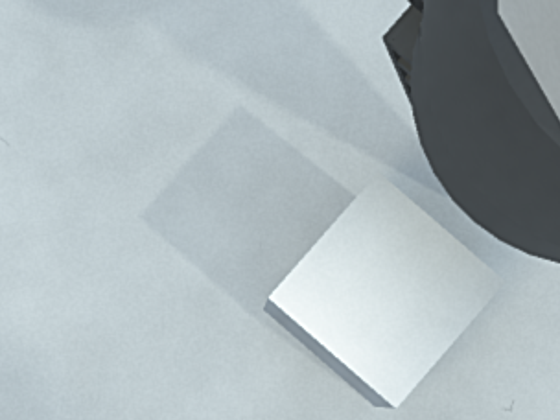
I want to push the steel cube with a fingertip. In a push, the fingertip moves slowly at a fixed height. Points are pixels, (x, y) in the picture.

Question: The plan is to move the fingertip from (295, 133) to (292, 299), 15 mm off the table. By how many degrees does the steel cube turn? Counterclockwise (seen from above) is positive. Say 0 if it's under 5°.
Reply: 22

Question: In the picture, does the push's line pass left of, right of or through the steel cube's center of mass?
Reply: Left of it

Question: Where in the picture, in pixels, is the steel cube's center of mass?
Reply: (376, 296)

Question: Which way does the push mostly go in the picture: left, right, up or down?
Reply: down
